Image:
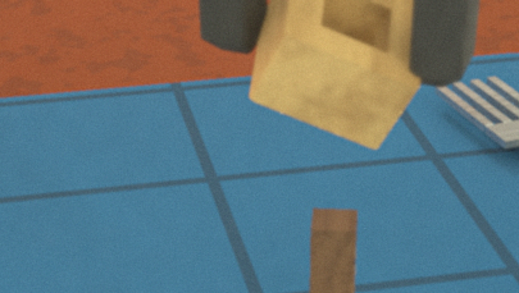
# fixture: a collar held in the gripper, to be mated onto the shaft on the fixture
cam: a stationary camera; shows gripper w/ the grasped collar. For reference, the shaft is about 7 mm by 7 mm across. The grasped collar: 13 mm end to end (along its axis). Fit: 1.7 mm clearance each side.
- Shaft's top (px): (334, 219)
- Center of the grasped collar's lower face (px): (318, 81)
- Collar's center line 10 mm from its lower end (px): (348, 31)
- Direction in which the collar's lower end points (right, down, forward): [-0.38, 0.58, 0.72]
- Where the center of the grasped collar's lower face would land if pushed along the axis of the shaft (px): (316, 212)
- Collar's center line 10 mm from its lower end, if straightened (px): (319, 16)

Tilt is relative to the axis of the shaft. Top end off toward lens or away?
toward

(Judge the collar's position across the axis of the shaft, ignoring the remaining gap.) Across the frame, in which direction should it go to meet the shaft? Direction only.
right

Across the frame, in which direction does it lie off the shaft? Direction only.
left

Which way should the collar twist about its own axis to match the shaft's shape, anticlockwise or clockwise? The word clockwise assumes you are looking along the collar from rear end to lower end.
Clockwise

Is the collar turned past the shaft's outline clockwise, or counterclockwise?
counterclockwise

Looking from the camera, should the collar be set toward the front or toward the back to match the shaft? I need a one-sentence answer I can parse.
It should be set toward the front.

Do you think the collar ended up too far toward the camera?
No

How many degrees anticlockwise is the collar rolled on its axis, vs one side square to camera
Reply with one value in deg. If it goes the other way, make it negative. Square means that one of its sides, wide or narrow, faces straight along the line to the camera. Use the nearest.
15

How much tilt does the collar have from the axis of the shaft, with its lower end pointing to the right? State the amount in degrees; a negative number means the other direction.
-24

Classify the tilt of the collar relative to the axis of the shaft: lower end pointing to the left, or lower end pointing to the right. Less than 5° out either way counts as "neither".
Left

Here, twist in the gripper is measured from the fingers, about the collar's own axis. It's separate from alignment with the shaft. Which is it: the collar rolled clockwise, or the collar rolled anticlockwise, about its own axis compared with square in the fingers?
Anticlockwise
